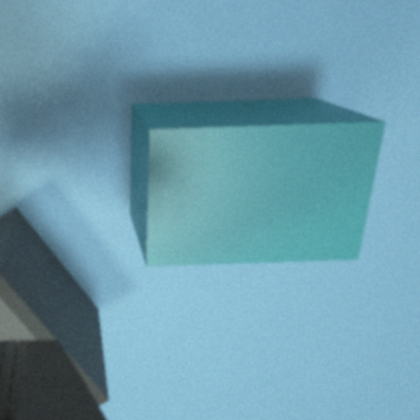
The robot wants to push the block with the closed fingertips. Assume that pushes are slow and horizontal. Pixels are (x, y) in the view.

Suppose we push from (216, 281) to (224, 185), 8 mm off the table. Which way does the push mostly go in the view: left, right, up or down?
up

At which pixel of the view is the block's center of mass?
(236, 176)

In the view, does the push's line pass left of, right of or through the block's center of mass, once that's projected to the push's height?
Through it

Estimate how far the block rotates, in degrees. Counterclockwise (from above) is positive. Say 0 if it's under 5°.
0
